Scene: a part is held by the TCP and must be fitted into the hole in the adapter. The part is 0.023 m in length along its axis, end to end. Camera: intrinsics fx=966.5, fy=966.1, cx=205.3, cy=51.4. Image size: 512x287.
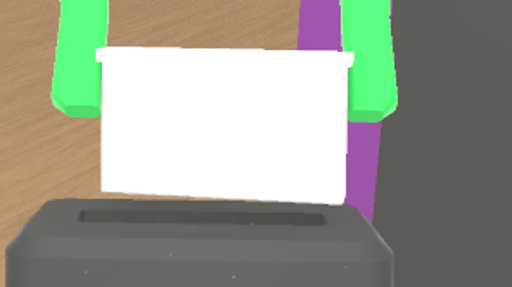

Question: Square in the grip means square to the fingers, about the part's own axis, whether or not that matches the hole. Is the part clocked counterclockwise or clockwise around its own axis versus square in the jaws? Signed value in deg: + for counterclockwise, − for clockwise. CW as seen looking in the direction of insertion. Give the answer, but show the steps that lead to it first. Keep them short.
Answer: Across its leading end, its midline runs from (107, 188) to (344, 200)
Square in the fingers, that would run from (102, 192) to (343, 195)
So it's rolled about 11° clockwise
=> -11

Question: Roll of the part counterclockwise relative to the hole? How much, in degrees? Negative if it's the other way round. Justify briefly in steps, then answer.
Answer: Across its leading end, its midline runs from (107, 188) to (344, 200)
Matched to the hole, that would run from (102, 192) to (343, 195)
So it's rolled about 11° clockwise
=> -11

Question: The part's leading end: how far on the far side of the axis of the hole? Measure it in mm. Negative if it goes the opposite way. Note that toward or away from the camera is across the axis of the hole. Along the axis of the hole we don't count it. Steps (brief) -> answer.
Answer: Leading end at (222, 194), hole at (202, 217)
Gap along the axis ≈ 3.3 mm
Pushed straight in, it lands at (222, 214)
Its miss has a component of 3.6 px to the far side
Scale that way ≈ 1.34 px/mm
Offset = 3.6 / 1.34 = 2.7 mm
=> 2.7

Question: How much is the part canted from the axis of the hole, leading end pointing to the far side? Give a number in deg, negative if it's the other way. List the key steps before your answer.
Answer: If it were straight, the part would be seen about 79° from end-on
It's seen about 79° from end-on
Its back end leans 79 - 79 = 0°
=> 0

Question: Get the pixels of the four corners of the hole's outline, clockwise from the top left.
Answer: (81, 209), (322, 213), (329, 225), (74, 221)

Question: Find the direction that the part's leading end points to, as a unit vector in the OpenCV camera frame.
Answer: [-0.01, 1.00, 0.05]

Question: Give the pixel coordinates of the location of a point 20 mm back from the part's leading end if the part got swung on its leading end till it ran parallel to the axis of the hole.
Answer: (225, 70)
